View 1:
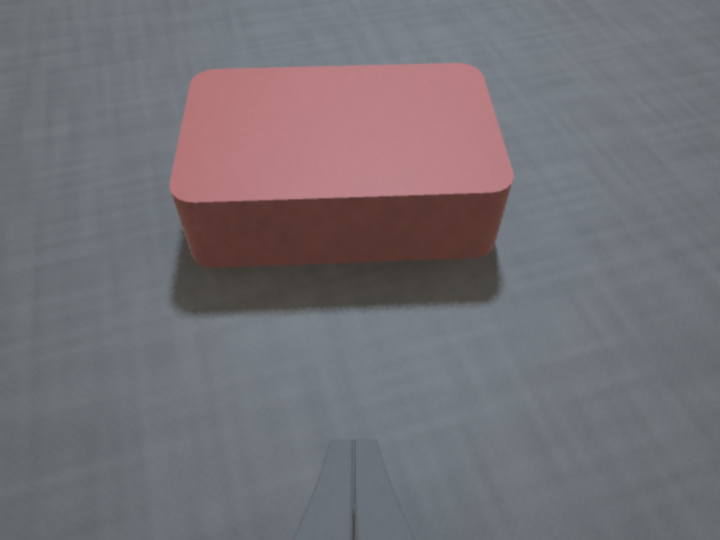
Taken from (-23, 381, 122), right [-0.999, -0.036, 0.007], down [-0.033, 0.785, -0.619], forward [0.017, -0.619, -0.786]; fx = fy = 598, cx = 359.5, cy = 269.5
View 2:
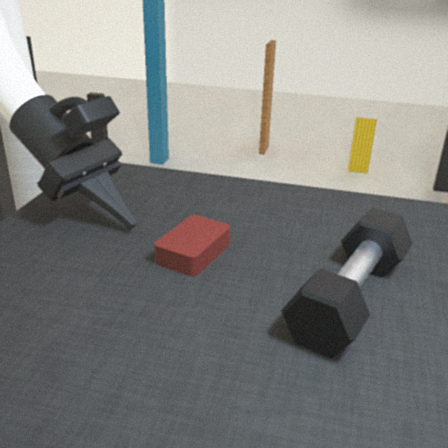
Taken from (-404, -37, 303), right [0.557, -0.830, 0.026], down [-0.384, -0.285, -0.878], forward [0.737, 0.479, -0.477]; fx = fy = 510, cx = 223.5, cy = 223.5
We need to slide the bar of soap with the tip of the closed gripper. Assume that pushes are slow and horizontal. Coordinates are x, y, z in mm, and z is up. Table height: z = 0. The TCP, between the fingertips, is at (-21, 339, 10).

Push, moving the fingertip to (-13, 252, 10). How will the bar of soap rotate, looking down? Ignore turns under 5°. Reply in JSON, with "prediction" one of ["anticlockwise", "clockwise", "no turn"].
{"prediction": "no turn"}

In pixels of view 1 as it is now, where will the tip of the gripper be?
(339, 154)

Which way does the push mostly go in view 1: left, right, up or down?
up
